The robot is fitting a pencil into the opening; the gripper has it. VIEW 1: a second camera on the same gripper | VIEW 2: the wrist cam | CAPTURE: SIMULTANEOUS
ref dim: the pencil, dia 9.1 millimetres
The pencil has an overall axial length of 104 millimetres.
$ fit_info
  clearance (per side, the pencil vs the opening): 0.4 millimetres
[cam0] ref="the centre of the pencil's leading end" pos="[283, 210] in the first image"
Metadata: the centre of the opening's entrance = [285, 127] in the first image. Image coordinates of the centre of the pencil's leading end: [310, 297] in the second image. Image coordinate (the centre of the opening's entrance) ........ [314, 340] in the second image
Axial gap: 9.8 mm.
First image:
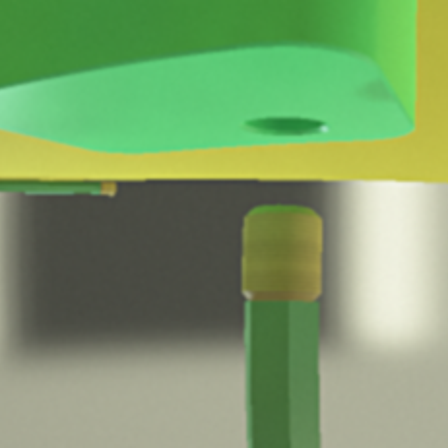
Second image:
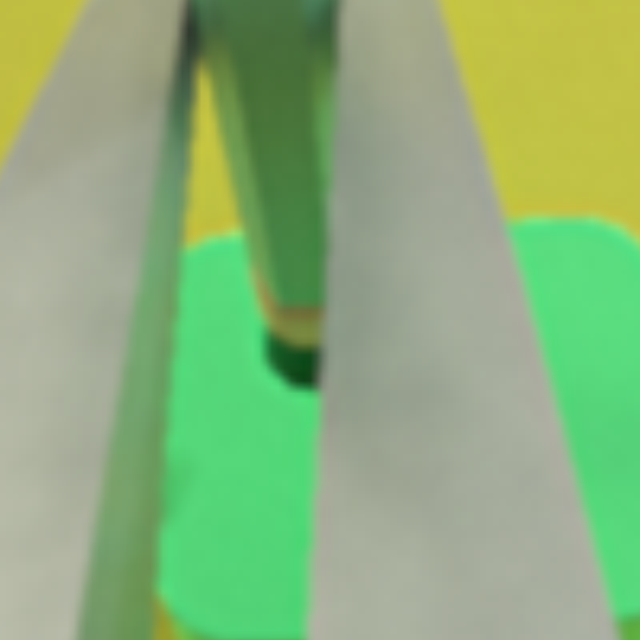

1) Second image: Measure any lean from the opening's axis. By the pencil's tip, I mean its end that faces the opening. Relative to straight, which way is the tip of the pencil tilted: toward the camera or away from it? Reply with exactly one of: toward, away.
away

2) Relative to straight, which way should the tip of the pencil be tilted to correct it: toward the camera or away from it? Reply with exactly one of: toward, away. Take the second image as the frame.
toward

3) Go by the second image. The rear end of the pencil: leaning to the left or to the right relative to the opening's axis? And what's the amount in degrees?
left, 1°
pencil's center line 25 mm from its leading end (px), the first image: [282, 429]
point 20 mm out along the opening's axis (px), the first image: [283, 299]
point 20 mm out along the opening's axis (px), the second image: [306, 248]
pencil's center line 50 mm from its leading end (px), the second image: [277, 69]
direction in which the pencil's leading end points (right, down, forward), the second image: [-0.02, 0.48, 0.88]
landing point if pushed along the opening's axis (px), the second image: [314, 340]
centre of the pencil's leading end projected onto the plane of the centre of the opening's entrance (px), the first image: [285, 127]

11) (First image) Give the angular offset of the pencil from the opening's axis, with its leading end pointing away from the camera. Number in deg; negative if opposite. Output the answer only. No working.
7

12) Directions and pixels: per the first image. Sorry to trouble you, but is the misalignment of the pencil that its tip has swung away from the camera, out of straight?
Yes
